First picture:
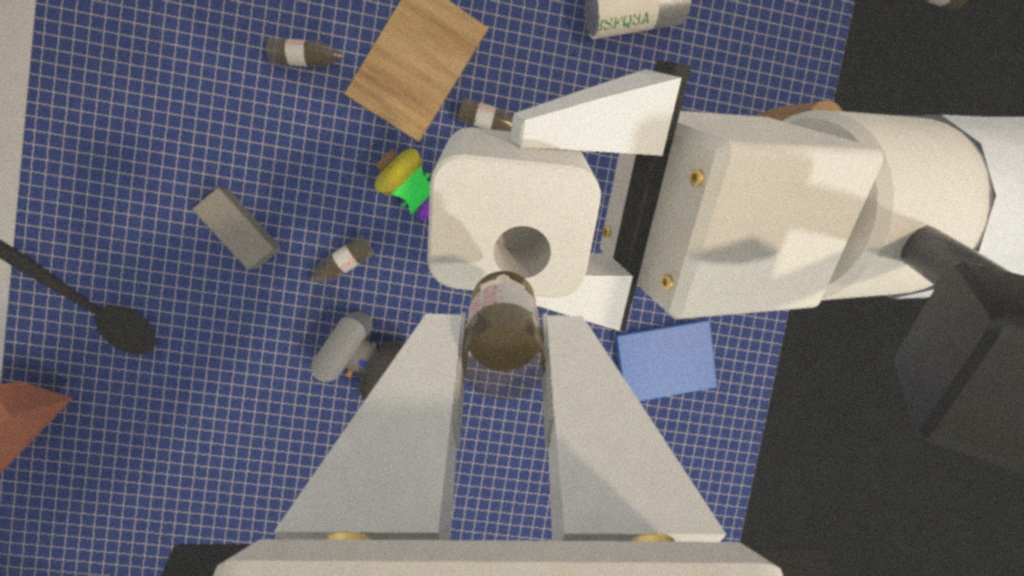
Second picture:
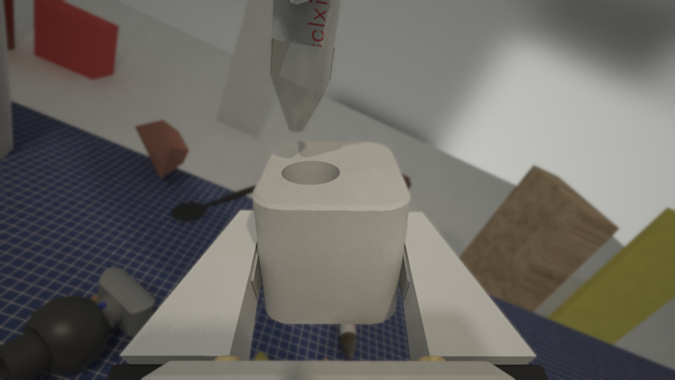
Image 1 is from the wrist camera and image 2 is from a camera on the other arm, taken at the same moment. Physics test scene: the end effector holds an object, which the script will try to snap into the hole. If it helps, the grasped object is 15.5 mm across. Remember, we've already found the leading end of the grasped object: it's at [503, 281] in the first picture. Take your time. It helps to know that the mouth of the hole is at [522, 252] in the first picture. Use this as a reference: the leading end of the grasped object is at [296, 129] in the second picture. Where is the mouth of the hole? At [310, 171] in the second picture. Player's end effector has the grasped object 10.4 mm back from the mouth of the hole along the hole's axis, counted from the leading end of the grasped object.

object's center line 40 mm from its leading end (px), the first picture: [503, 352]
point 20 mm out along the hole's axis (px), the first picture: [524, 286]
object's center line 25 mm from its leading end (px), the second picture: [304, 29]
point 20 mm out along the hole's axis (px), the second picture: [309, 98]
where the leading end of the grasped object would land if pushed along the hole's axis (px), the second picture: [297, 164]
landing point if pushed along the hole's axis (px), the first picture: [503, 264]
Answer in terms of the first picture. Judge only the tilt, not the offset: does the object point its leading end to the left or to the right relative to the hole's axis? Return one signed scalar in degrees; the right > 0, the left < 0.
-1
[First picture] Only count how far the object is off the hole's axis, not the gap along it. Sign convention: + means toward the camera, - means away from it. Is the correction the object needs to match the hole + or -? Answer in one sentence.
The correction is +.
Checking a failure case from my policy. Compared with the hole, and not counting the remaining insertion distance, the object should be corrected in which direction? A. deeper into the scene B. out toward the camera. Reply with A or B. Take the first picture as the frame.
B
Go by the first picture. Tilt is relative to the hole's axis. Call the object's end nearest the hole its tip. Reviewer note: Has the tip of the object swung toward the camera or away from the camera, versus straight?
The tip has swung 7° away from the camera.
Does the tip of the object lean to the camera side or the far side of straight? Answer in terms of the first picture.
It leans to the far side, by 7°.
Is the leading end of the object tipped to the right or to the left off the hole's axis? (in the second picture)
left
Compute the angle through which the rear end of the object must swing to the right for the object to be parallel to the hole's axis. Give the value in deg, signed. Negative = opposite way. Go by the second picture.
-7
